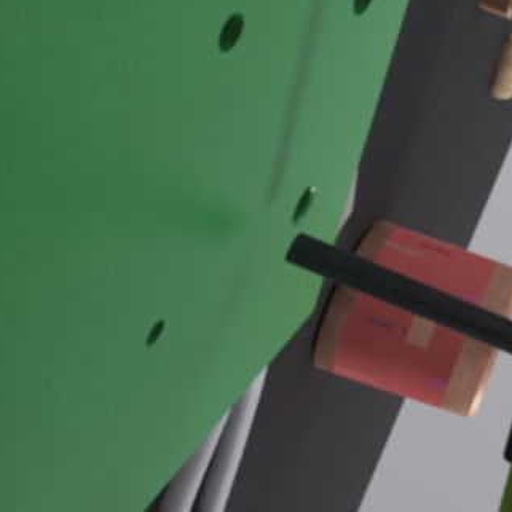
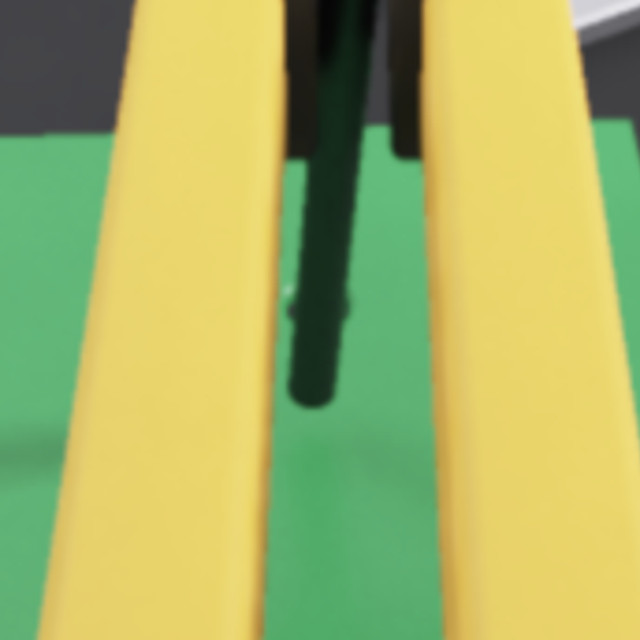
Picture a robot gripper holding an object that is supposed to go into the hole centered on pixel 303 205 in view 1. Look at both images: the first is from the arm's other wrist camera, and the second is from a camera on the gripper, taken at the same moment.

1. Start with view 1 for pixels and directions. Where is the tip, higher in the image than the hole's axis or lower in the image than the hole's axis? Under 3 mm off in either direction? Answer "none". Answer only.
lower
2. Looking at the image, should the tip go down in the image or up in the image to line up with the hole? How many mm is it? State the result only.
5.5 mm up
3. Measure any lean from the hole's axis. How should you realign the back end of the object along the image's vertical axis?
Tilt it up
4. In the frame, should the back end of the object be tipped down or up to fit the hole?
up
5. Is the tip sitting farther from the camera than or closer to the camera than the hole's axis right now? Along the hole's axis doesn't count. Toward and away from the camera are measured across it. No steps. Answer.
closer
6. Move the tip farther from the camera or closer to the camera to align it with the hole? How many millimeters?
10.9 mm farther
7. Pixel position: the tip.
x=293, y=246
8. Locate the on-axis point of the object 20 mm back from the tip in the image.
x=437, y=306
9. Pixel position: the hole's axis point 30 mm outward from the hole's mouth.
x=500, y=274
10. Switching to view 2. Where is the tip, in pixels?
x=311, y=388
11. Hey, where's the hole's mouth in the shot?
x=317, y=303
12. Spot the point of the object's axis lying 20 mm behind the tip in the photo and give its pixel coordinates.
x=328, y=212
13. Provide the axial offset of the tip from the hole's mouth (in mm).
4.1
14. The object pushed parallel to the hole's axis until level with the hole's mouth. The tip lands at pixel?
x=311, y=422
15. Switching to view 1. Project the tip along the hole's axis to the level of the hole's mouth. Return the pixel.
x=262, y=236
